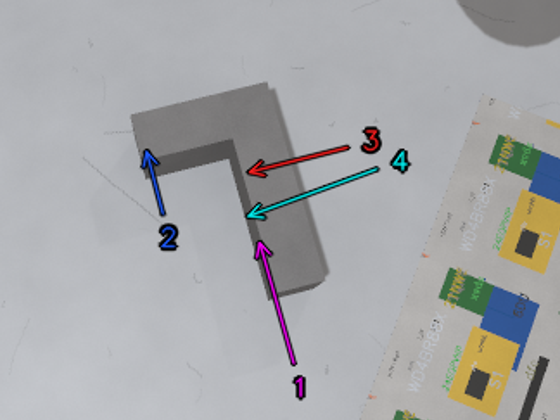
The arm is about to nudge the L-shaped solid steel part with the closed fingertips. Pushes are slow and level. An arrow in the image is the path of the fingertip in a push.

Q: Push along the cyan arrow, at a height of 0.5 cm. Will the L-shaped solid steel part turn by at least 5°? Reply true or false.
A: true
